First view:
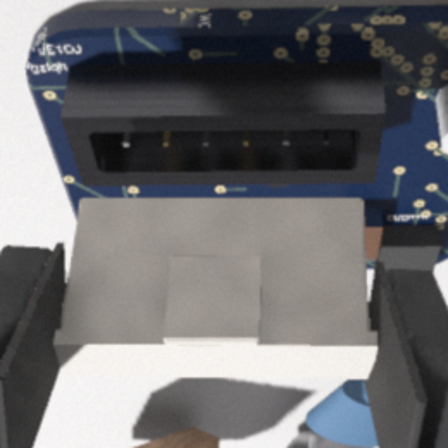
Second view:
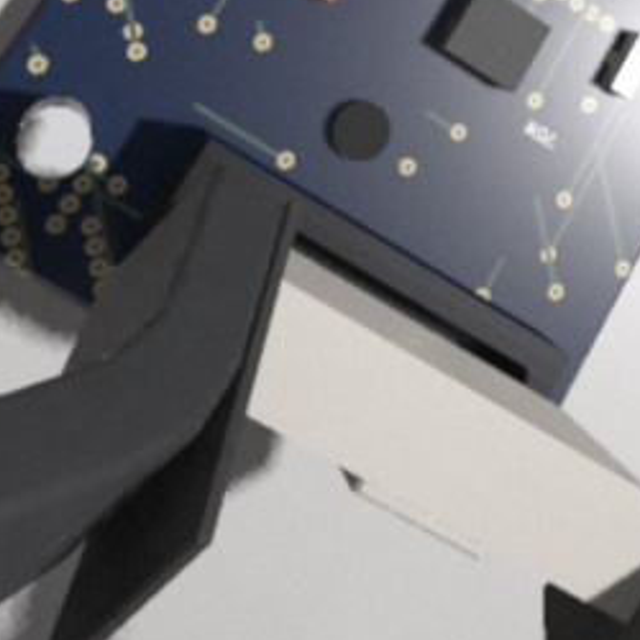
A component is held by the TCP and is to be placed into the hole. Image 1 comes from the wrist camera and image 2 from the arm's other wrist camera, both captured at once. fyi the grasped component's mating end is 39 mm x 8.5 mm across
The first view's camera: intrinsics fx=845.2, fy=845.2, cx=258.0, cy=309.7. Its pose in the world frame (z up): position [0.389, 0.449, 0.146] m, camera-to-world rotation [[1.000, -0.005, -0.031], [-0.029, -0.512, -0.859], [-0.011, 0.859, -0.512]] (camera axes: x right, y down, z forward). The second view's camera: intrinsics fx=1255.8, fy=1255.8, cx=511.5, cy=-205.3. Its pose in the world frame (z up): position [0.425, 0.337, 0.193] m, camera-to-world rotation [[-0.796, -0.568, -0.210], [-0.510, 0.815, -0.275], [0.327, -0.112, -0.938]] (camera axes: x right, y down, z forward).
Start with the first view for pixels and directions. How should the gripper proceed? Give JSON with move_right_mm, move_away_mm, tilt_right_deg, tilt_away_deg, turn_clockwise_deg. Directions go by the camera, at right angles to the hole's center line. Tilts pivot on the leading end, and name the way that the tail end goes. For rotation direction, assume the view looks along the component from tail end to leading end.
{"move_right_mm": 0.0, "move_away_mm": 0.3, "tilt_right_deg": 1, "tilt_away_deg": 0, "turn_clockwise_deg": 0}
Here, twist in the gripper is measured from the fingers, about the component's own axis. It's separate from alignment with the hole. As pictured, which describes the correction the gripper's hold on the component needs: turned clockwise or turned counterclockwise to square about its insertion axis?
It needs to be turned clockwise.
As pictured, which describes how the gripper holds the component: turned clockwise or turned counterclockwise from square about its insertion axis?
It's held turned counterclockwise from square.
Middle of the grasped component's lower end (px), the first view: (222, 215)
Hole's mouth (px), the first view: (225, 151)
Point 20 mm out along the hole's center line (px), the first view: (220, 263)
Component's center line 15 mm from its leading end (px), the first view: (217, 306)
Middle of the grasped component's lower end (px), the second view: (383, 359)
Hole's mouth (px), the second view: (357, 320)
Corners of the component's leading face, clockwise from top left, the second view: (233, 214), (569, 412), (525, 497), (178, 301)
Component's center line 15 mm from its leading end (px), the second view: (427, 416)
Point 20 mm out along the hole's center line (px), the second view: (405, 385)
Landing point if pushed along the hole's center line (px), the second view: (355, 323)
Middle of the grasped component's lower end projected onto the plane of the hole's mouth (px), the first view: (225, 150)
